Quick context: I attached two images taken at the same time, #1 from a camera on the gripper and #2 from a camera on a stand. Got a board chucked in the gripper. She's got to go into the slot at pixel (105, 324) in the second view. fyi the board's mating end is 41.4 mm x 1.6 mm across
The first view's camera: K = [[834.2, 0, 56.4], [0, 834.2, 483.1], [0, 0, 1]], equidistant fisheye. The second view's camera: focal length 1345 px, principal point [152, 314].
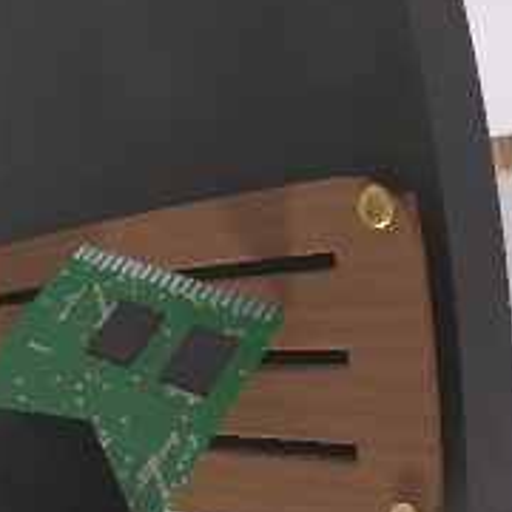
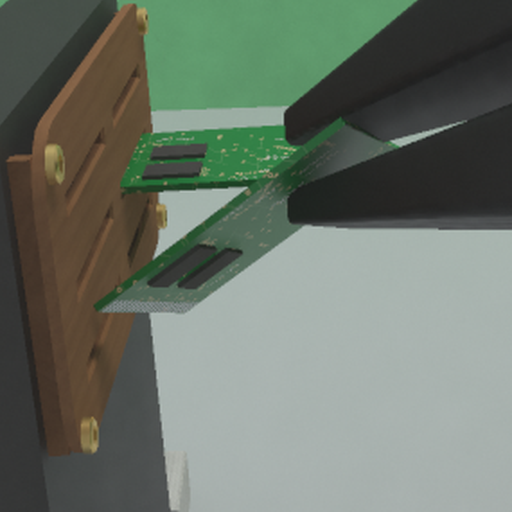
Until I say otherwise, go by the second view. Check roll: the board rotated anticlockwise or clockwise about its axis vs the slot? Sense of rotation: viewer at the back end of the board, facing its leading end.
Clockwise
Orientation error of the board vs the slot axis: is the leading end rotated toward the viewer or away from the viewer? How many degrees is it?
15° away
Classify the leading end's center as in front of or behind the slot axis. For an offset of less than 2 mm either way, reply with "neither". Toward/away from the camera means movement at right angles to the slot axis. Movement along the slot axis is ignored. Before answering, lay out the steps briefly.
The second view: leading end at [141, 309], slot at [105, 324]
The first view: leading end at [178, 275], slot at [232, 270]
Let g be the gap along the axis, d the offset away from the second view's camera, and s the offset downward in the second view
s ≈ -2.6 mm
In the second view it looks 7.3 mm out along the axis: 0.98 g + 0.18 d = 7.3
In the first view it looks 9.6 mm out along the axis: 0.64 g + 0.7 d - 0.33 s = 9.6
Solving: g = 6.2 mm, d = 6.8 mm
Answer: Behind
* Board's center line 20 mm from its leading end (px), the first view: [121, 356]
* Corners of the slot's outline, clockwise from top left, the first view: [147, 273], [333, 251], [335, 269], [149, 287]
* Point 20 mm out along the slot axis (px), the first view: [153, 283]
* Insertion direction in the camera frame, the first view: [0.77, -0.28, 0.57]
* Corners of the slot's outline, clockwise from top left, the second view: [120, 277], [121, 289], [89, 379], [87, 365]
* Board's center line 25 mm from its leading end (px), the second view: [239, 236]
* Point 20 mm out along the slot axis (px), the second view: [208, 320]
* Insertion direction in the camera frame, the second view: [-0.99, 0.04, 0.14]
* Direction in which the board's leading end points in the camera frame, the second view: [-0.76, 0.56, 0.34]
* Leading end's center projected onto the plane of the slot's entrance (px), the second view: [111, 311]
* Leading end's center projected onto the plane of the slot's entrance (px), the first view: [201, 272]
